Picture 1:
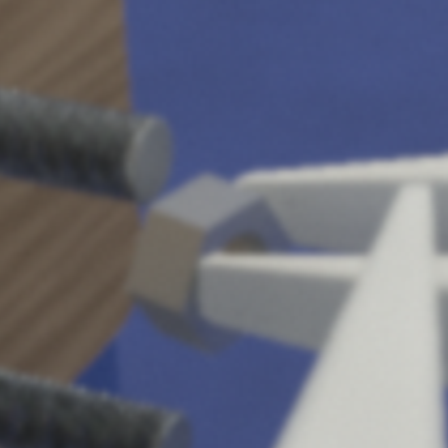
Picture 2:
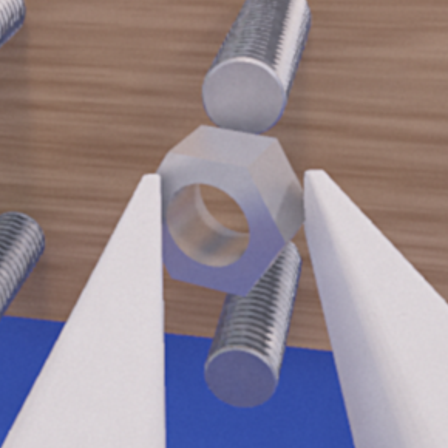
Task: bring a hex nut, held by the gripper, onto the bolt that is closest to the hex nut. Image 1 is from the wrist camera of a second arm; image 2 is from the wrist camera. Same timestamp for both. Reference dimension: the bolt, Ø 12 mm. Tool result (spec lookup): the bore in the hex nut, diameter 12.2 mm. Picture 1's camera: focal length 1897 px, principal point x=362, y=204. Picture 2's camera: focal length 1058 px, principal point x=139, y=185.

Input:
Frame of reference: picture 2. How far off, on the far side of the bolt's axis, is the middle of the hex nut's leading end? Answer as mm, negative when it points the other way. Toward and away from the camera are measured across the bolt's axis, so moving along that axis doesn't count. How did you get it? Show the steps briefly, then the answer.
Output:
Picture 2: leading end at x=238, y=194, bolt at x=242, y=98
Picture 1: leading end at x=180, y=252, bolt at x=153, y=161
Let g be the gap along the axis, d the offset away from picture 2's camera, and s the offset to the right in picture 2
s ≈ 4.1 mm
In picture 2 it looks 12.5 mm out along the axis: 0.39 g + 0.92 d - 0.03 s = 12.5
In picture 1 it looks 5.7 mm out along the axis: 0.9 g + 0.1 d + 0.42 s = 5.7
Solving: g = 3.0 mm, d = 12.4 mm
Answer: 12.4
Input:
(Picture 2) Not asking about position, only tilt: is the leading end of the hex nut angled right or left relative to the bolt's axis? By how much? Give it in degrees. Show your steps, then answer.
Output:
Leading end at x=238, y=194
10 mm back along its center line: x=207, y=224
If it were straight, that would be at x=227, y=227
The difference has a component of 19.1 px left
At about 7.59 px/mm, that's 19.1 / 7.59 = 2.5 mm
Its back end leans asin(2.5 / 10) = 14° that way, so its leading end points right
Answer: 14 degrees right
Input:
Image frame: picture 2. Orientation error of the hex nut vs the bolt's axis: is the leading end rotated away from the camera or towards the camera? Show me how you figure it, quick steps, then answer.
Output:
Leading end at x=238, y=194
10 mm back along its center line: x=207, y=224
If it were straight, that would be at x=227, y=227
The difference has a component of 5.3 px away from the camera
At about 6.55 px/mm, that's 5.3 / 6.55 = 0.8 mm
Its back end leans asin(0.8 / 10) = 5° that way, so its leading end points towards the camera
Answer: towards
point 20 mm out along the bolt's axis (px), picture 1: x=294, y=188
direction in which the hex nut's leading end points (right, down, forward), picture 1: [-0.80, -0.29, 0.53]
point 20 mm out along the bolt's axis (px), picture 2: x=218, y=159
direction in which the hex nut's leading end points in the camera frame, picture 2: [0.48, -0.40, 0.78]
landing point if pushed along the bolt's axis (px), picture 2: x=242, y=184
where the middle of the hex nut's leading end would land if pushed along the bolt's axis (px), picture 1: x=160, y=248
